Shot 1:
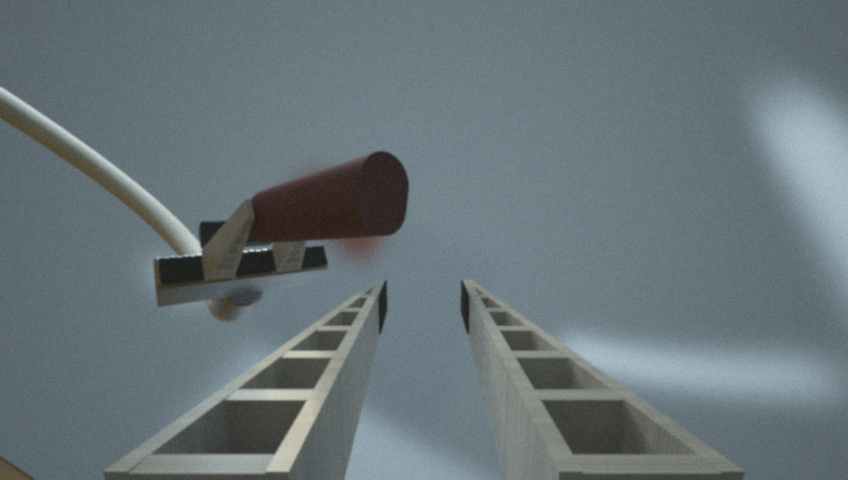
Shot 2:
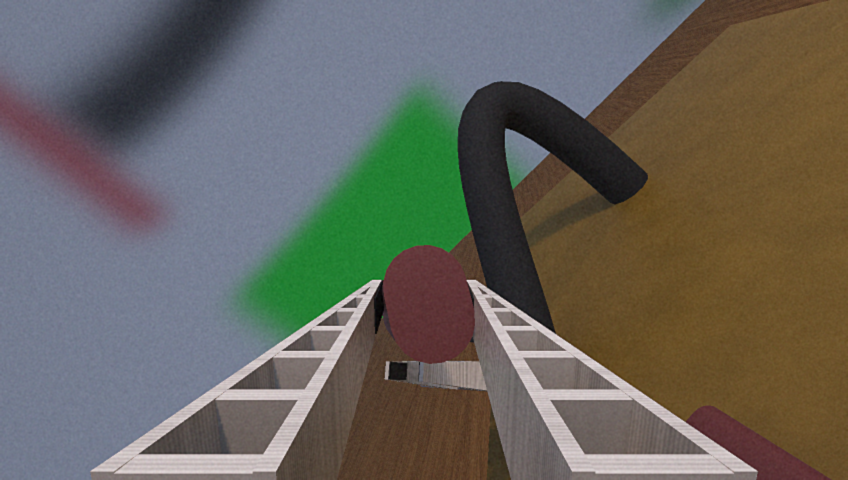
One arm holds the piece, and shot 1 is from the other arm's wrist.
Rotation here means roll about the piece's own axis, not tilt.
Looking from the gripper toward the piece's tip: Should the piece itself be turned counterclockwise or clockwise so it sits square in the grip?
Clockwise

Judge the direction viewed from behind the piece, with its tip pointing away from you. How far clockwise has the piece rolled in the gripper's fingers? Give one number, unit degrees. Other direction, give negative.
-13.4

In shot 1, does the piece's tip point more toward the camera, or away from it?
Toward

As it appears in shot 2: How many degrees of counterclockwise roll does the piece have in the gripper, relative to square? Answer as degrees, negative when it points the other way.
+13.4
